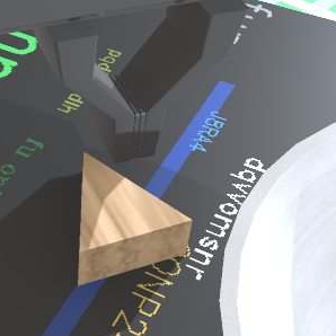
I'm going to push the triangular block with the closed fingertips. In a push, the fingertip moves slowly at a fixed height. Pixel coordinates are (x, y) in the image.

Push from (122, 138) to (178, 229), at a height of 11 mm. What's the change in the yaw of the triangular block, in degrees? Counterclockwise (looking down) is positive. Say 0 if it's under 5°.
-22
